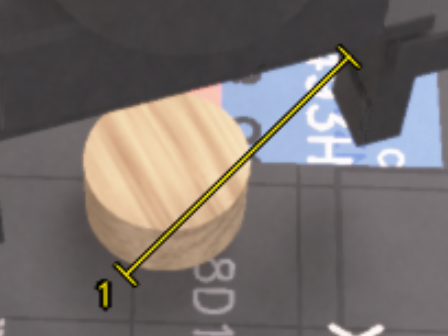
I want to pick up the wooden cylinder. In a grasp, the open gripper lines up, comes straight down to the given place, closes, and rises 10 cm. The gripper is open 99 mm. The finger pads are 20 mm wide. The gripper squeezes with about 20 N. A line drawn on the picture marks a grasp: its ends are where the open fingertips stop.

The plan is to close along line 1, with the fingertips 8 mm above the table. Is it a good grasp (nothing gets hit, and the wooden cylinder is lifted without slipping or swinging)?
Yes
